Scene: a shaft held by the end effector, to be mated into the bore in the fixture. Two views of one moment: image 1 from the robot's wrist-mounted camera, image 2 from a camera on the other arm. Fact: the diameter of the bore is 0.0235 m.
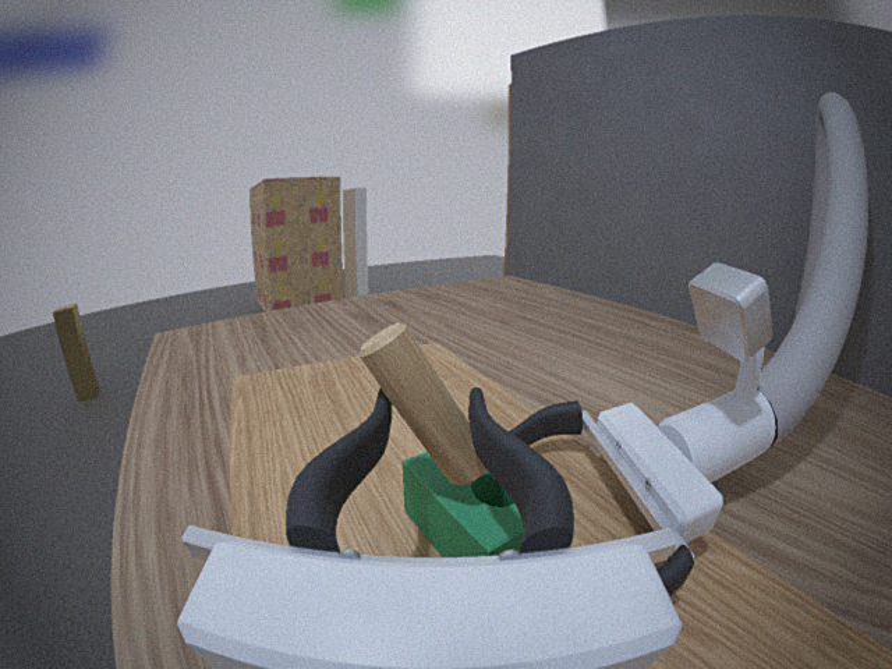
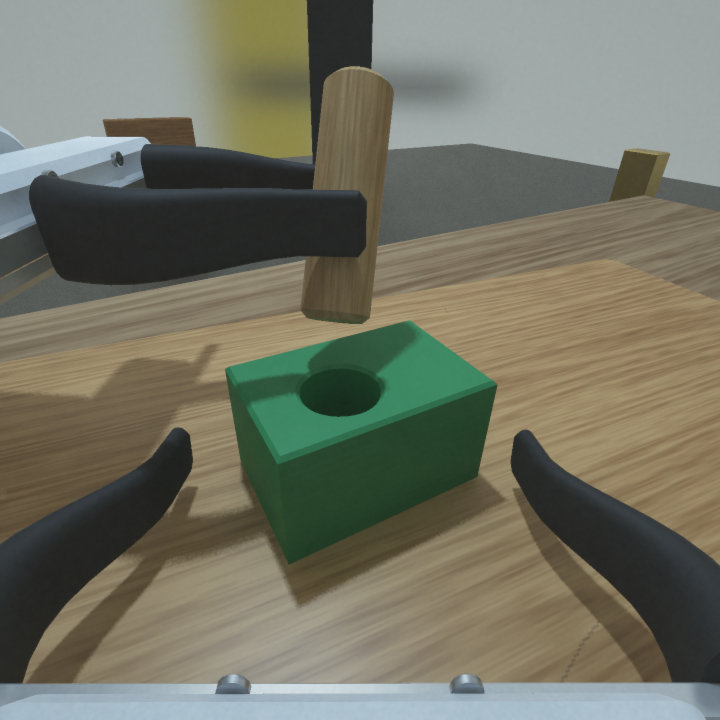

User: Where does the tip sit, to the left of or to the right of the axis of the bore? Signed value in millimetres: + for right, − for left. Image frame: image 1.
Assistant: -13.1

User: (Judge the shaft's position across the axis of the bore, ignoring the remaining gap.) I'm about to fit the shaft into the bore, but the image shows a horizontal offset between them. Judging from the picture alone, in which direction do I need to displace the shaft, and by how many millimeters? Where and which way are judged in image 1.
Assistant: Right, 13.1 mm.

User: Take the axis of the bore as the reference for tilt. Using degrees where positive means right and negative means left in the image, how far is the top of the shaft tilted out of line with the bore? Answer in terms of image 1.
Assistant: -32°

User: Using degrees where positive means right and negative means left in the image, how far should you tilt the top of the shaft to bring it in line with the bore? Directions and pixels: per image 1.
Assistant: 32°

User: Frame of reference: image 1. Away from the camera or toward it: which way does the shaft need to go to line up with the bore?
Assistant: away

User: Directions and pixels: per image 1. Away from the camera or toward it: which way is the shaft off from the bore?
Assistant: toward

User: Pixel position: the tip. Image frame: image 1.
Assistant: (471, 469)

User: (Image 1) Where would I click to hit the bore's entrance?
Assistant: (498, 487)

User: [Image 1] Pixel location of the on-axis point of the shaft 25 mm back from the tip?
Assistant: (441, 428)

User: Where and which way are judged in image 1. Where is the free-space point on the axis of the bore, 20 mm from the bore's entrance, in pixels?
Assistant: (503, 454)

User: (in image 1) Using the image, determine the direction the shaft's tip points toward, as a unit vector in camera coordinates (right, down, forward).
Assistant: [0.51, 0.83, 0.23]

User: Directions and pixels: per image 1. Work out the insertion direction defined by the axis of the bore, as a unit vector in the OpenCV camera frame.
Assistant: [-0.01, 0.94, 0.33]

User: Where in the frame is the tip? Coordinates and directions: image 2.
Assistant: (334, 320)

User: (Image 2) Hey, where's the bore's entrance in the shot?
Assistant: (340, 388)

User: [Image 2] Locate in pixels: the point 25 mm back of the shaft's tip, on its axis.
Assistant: (343, 236)

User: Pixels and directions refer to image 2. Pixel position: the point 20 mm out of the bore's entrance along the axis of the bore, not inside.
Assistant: (339, 326)

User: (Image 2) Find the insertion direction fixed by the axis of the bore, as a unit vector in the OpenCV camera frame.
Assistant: [-0.02, 0.84, 0.54]

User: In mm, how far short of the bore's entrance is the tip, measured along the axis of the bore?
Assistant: 14.3 mm

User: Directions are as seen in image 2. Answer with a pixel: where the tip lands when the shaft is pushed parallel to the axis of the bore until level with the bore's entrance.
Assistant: (335, 361)

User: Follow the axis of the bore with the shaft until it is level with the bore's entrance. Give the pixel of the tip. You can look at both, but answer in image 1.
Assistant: (468, 493)

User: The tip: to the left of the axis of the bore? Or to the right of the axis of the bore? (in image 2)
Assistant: left

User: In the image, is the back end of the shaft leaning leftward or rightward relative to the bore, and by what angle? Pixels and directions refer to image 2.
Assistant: Rightward, 7°

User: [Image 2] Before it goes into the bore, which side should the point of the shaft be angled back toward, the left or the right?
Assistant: It should be angled back toward the right.
